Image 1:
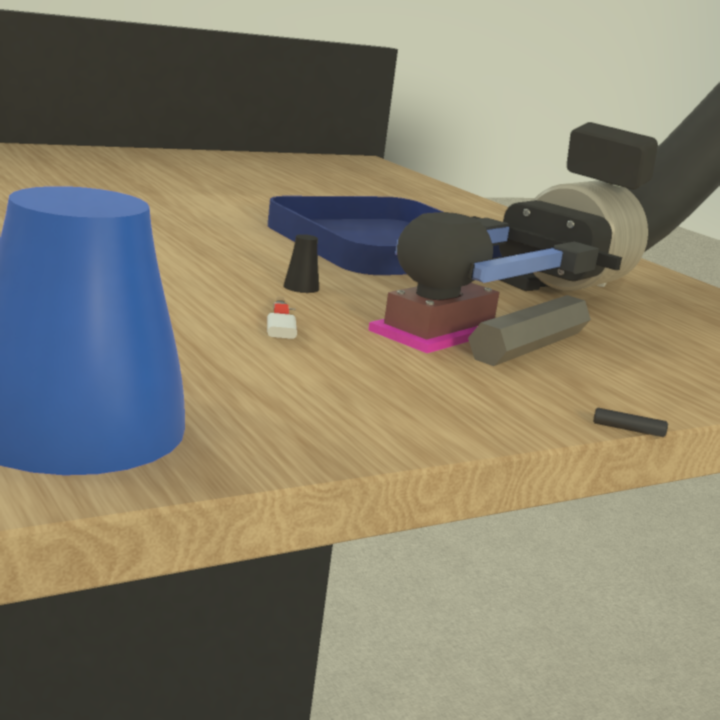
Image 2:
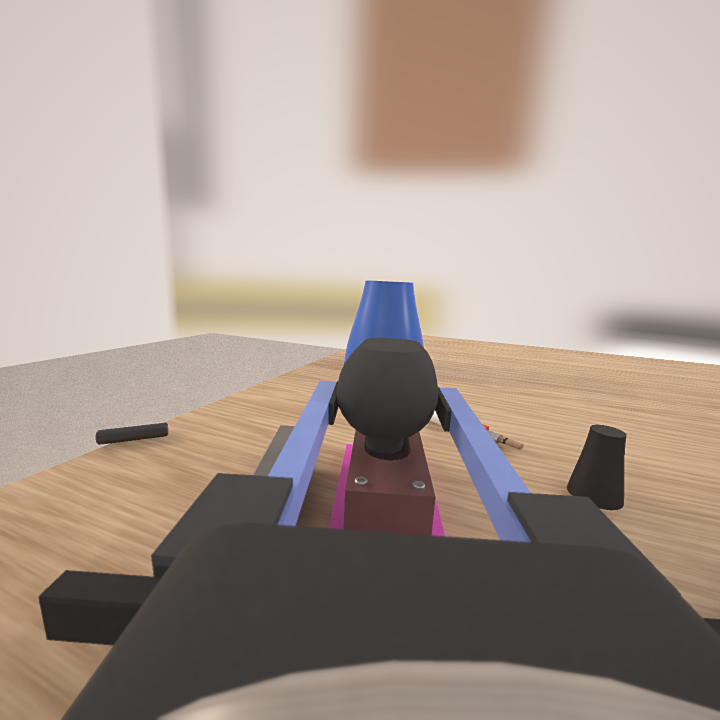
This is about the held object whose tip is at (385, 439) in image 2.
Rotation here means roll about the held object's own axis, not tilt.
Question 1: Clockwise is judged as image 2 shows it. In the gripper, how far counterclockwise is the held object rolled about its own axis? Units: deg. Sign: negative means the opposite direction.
-6
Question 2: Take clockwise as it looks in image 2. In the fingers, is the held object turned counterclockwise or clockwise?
Clockwise
